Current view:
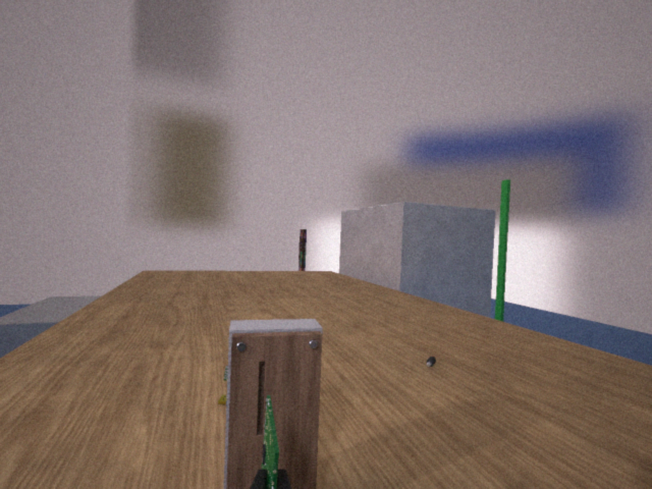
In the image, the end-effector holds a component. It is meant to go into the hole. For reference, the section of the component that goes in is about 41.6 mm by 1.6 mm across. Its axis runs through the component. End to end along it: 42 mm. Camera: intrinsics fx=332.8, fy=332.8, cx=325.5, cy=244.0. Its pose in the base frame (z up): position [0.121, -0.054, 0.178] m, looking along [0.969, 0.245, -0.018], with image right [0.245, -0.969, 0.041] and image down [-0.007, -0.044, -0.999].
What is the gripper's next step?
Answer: Roll the component 2° counterclockwise, as seen from its back end. Then push it straight in.
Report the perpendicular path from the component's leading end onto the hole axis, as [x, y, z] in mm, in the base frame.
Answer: [0.0, 0.0, -0.2]
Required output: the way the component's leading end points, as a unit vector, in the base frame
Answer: [0.88, 0.47, 0.00]
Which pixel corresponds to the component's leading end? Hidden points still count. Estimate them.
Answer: (265, 439)
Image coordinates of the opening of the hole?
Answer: (261, 398)
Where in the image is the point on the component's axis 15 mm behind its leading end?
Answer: (267, 460)
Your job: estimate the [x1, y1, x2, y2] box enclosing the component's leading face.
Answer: [260, 395, 270, 483]
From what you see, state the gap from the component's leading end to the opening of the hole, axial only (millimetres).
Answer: 40.3 mm
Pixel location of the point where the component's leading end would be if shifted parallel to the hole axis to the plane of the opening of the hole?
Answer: (261, 398)
